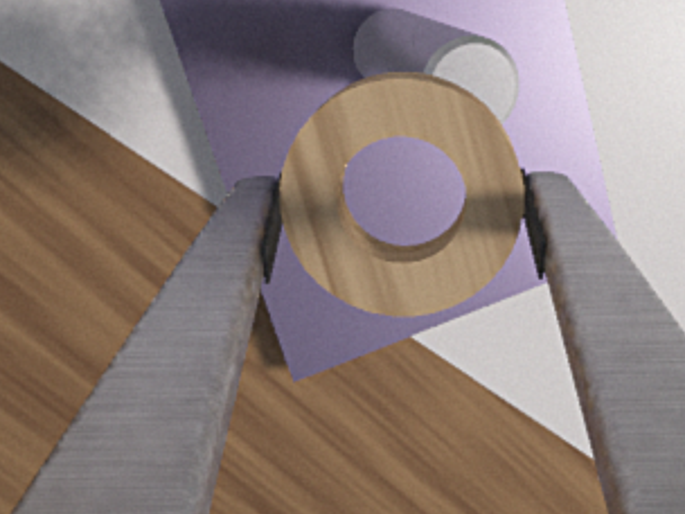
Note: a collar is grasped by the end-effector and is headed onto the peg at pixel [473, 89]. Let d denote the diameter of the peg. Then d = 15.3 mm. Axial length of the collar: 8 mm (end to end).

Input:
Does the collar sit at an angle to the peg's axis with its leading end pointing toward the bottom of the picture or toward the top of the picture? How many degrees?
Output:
Down, 2 deg
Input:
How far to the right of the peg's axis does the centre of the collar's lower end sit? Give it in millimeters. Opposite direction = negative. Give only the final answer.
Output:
-12.0
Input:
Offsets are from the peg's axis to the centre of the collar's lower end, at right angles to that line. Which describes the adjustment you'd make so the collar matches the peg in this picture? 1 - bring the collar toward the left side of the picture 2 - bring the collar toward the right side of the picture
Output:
2
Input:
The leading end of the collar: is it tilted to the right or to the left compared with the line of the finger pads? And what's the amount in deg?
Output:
Right, 3 deg
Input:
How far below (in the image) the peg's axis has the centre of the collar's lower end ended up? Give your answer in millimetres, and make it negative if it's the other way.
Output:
12.0
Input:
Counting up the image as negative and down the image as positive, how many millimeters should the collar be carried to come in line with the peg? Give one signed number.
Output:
-12.0 mm
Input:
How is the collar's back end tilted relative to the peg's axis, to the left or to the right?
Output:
Left
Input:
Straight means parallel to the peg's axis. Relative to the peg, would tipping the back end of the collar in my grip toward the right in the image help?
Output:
Yes
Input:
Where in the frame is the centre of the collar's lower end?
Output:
(404, 186)
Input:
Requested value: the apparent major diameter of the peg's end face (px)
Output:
91 px
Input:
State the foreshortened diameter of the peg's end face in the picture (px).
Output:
84 px
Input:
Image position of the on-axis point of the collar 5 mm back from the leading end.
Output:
(402, 195)
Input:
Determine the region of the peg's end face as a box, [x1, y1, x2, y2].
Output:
[430, 43, 515, 133]
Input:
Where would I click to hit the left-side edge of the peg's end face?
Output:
(429, 91)
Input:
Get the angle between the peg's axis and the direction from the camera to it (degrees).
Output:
22 deg
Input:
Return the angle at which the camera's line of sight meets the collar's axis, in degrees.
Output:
14 deg
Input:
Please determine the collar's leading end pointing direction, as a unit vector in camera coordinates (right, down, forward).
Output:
[0.05, -0.20, 0.98]
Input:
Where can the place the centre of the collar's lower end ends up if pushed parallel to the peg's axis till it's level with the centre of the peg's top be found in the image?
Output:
(393, 175)
